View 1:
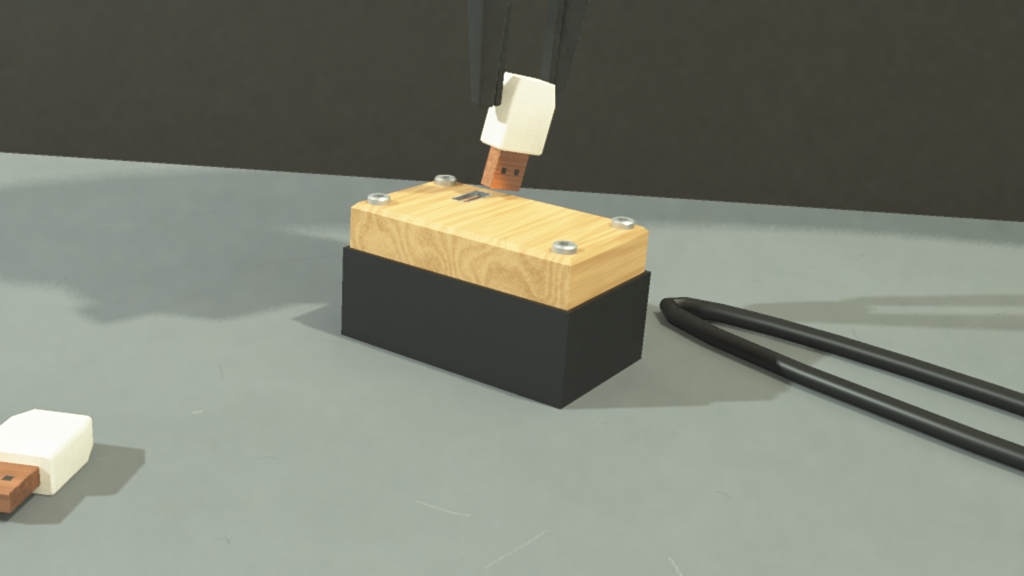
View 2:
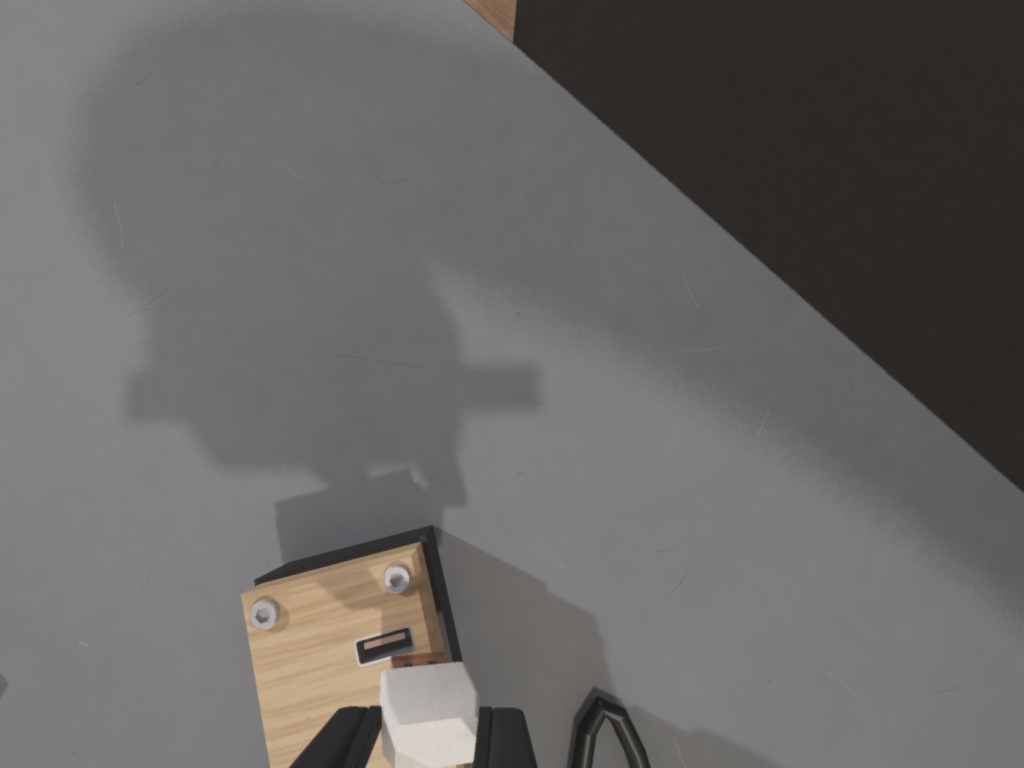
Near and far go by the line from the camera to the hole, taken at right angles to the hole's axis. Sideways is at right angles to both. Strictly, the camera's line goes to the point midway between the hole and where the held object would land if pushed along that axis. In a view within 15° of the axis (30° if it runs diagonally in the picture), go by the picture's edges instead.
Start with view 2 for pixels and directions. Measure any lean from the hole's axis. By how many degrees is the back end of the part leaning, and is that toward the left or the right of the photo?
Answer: 12.7°, toward the right.

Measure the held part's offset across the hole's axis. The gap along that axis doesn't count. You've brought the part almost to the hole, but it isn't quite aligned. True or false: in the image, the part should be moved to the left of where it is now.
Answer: True

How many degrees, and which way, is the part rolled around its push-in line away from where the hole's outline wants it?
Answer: 14.3° clockwise.

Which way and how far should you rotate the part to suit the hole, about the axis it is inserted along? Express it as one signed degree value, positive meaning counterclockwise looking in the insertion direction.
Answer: +14.3°

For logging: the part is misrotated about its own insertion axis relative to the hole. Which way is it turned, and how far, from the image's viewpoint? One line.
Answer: clockwise 14.3 degrees
